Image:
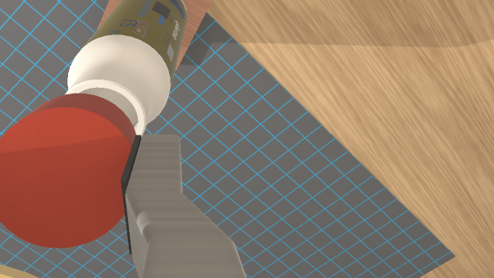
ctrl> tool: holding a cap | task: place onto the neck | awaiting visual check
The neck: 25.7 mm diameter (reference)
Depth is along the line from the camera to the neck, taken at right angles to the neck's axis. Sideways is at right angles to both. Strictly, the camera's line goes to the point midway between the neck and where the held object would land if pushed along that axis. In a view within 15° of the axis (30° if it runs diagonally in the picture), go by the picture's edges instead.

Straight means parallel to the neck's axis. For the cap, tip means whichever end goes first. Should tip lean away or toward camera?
toward
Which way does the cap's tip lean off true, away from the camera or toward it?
Away
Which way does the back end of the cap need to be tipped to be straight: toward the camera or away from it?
The back end needs to be tipped away from the camera.
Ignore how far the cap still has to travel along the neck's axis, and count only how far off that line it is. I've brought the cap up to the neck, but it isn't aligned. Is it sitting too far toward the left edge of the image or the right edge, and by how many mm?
The left edge, 2 mm
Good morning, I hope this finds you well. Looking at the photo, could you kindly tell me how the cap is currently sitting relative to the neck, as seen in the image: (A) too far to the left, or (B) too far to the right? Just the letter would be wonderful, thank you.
A
